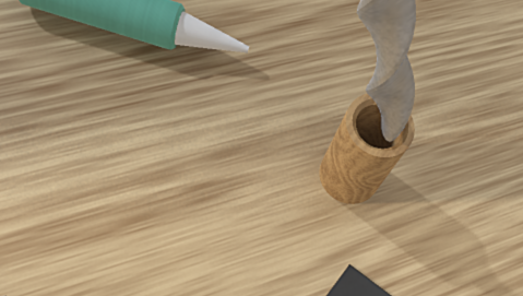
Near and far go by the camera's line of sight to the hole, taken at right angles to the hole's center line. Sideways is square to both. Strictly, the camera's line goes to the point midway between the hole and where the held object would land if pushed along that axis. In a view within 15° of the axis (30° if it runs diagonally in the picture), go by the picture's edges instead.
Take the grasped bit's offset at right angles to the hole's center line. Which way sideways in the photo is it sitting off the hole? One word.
right
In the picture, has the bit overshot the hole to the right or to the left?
It has overshot to the right.
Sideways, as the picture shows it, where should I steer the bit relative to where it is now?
Further left
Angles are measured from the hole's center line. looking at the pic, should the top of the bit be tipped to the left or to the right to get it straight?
right
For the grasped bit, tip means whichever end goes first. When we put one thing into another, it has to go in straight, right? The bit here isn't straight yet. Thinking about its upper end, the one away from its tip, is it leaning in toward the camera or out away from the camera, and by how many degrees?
In toward the camera, 9 degrees.
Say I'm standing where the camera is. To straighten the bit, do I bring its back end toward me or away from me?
Away
